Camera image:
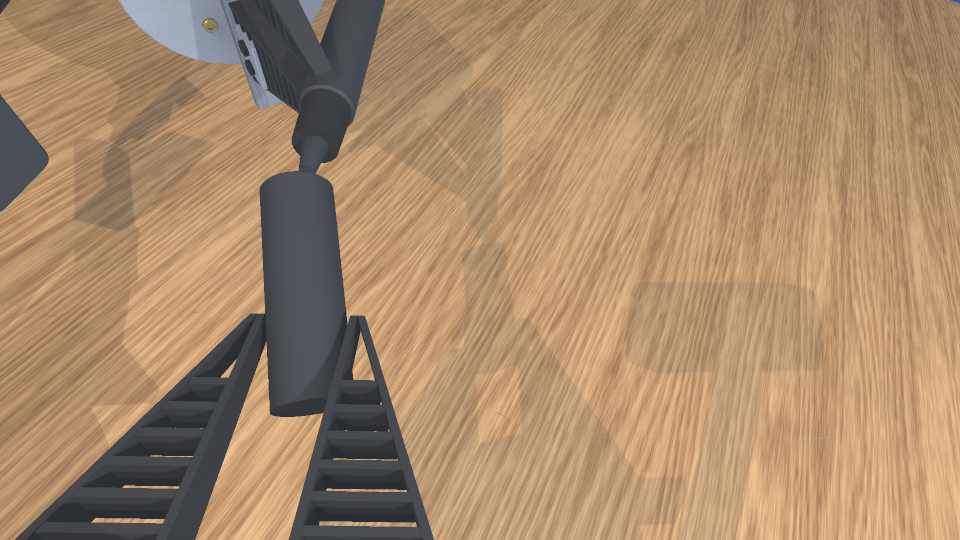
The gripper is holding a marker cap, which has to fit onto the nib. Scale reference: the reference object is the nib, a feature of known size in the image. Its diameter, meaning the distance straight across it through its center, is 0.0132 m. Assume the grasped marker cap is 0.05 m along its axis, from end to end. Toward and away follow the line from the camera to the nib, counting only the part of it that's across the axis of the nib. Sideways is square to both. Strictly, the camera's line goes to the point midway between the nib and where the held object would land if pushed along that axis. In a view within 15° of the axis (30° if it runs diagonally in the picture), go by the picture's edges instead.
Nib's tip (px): (306, 171)
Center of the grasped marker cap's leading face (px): (297, 190)
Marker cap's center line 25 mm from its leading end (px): (304, 289)
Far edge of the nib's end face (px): (305, 177)
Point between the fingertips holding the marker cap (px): (310, 322)
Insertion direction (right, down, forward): [0.01, -0.78, 0.62]
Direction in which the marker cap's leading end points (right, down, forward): [-0.20, -0.90, 0.38]
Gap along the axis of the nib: 8.6 mm
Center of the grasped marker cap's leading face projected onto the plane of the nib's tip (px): (305, 165)
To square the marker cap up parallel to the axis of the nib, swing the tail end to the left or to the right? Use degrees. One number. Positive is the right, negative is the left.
-18
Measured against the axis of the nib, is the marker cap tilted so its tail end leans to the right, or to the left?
Right
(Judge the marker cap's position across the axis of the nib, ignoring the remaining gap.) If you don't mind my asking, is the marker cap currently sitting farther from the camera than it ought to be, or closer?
closer
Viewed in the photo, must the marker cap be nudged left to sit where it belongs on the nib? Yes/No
No
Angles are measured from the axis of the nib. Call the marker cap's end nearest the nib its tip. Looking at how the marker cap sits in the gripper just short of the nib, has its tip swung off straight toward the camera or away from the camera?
Its tip has swung 9° toward the camera.
